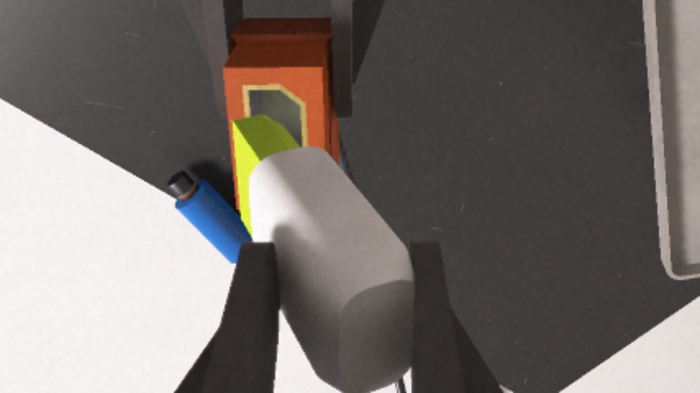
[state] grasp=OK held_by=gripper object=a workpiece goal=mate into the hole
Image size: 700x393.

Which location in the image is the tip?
(260, 164)
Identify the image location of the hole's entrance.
(277, 141)
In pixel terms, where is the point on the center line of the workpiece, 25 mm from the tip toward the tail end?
(306, 233)
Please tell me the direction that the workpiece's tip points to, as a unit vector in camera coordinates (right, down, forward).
[-0.42, -0.49, 0.76]
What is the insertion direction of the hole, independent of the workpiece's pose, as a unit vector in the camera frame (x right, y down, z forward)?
[0.01, -0.44, 0.90]
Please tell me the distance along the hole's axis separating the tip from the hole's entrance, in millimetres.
11.7
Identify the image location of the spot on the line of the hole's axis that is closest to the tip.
(271, 164)
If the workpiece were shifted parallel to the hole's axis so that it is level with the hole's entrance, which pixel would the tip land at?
(267, 141)
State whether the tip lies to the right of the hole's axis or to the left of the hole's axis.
left
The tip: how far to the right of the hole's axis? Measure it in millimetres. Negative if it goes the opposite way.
-2.0
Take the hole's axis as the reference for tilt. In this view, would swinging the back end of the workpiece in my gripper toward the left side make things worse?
No
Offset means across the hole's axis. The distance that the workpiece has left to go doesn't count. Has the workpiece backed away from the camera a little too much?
Yes
